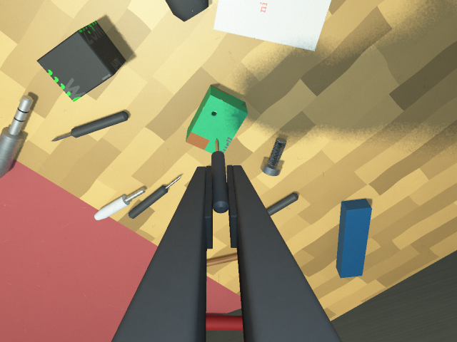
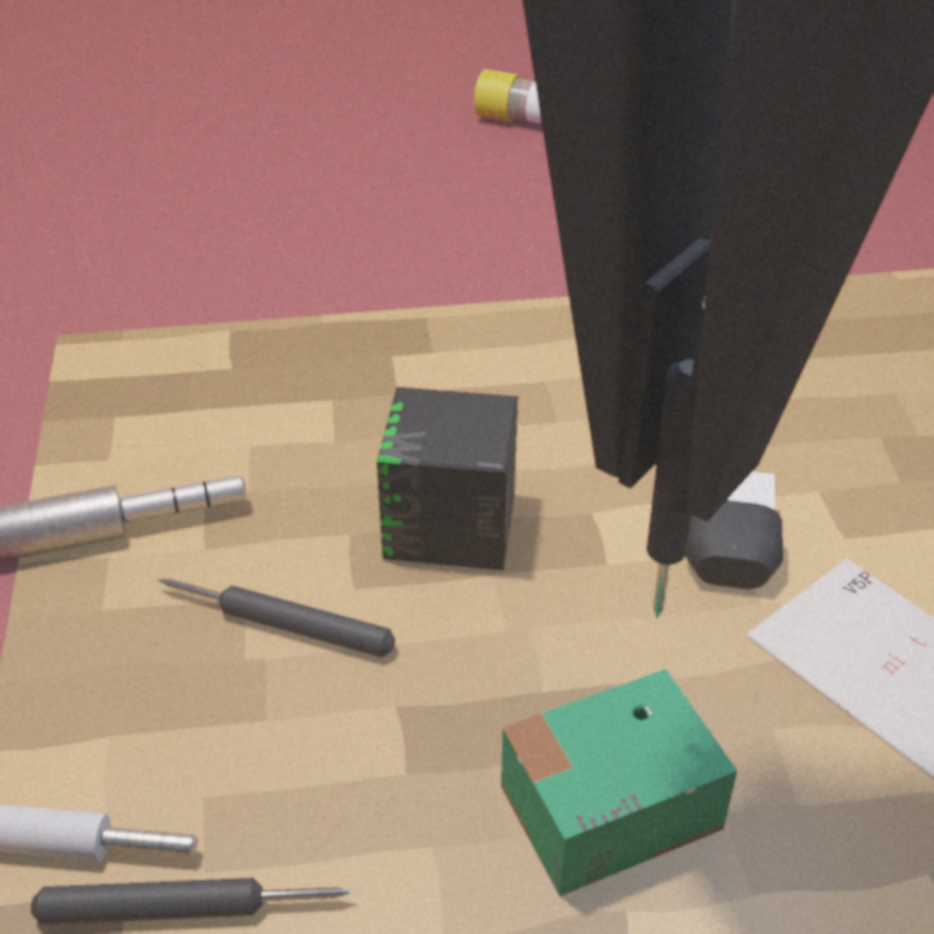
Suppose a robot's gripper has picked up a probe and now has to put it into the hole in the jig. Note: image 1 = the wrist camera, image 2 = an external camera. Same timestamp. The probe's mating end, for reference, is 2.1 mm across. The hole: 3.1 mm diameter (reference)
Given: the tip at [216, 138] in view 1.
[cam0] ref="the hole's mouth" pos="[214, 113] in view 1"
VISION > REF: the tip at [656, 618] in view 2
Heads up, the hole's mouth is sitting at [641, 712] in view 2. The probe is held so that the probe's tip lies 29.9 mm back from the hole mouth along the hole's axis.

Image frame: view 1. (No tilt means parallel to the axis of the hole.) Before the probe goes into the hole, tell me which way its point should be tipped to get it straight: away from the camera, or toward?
Away
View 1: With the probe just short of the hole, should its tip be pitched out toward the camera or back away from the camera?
Back away from the camera
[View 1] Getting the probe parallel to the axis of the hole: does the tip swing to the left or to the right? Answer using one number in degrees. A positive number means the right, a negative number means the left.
1
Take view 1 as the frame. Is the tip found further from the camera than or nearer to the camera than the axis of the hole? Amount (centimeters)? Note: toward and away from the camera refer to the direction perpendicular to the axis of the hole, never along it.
0.19 cm further
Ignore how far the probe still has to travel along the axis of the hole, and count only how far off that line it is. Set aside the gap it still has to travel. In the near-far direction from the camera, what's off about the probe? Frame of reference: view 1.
It's too far from the camera.
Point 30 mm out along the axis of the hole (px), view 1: [214, 135]
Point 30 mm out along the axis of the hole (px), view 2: [656, 608]
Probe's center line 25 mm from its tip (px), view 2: [670, 522]
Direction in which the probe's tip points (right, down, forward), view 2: [0.02, 0.71, 0.70]
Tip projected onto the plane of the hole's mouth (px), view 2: [641, 722]
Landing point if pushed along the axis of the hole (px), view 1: [216, 116]
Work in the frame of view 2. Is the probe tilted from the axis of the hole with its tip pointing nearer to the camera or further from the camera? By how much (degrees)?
3° further
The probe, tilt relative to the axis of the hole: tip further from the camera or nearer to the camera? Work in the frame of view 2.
Further
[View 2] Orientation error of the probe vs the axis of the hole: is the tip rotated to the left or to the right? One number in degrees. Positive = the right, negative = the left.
0
